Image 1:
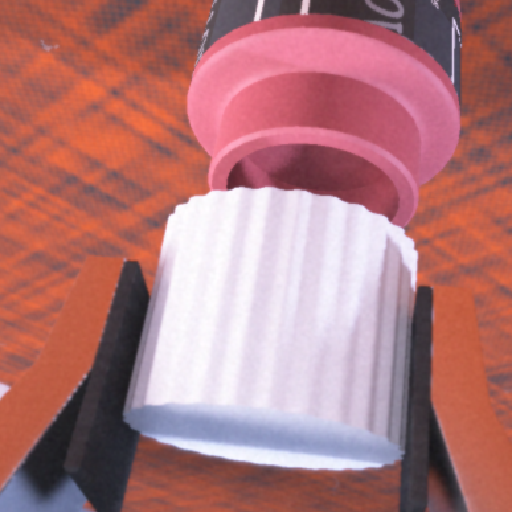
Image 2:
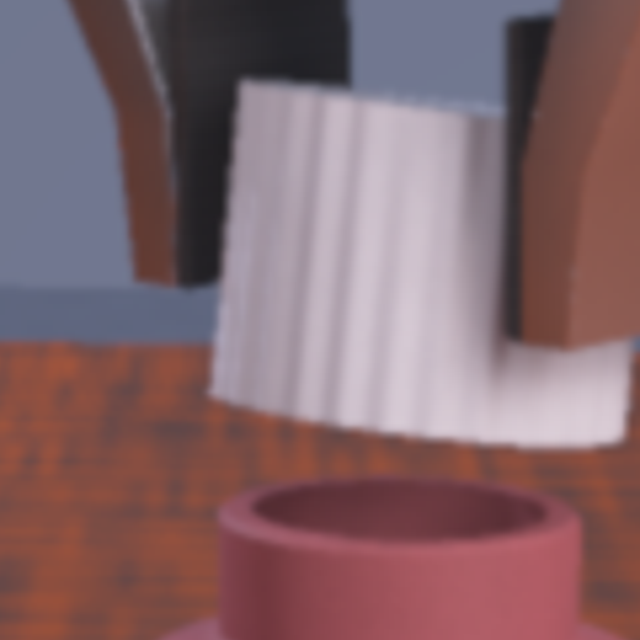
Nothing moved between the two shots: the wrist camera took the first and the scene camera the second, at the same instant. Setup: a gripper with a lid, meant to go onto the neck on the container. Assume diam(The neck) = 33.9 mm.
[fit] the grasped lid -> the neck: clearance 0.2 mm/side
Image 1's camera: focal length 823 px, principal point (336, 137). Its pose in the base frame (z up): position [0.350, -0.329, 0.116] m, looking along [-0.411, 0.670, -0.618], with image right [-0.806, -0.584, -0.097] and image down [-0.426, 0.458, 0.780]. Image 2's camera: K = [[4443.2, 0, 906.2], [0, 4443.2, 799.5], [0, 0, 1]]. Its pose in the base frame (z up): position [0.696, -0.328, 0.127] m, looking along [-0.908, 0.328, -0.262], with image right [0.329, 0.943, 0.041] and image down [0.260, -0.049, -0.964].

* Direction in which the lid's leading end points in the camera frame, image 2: [-0.12, 0.98, 0.17]
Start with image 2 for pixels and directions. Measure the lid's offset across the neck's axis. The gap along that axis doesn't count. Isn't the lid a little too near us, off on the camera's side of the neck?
Yes
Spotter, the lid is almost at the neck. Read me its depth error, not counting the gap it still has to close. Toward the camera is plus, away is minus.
+1 mm
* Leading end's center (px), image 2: (418, 414)
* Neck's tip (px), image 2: (400, 509)
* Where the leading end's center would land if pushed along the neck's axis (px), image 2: (417, 512)
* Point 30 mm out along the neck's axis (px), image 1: (287, 377)
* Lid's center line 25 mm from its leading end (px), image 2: (446, 145)
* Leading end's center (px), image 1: (292, 246)
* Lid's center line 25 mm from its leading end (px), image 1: (267, 413)
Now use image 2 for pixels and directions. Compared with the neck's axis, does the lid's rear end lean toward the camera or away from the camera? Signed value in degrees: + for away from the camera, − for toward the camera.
5
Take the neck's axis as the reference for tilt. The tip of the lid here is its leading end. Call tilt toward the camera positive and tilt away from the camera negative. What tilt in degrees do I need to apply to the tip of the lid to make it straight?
-5°
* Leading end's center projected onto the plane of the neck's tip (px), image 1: (299, 196)
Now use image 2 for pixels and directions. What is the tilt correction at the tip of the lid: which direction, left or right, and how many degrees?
Right, 5°
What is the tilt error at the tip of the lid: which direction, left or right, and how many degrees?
Left, 5°
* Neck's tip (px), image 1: (312, 197)
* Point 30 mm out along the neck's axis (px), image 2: (403, 190)
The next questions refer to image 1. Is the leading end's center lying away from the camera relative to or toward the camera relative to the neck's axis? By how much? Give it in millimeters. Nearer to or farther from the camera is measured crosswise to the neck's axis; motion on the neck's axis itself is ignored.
0 mm
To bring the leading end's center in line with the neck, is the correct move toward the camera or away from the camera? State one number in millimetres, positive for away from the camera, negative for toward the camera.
0
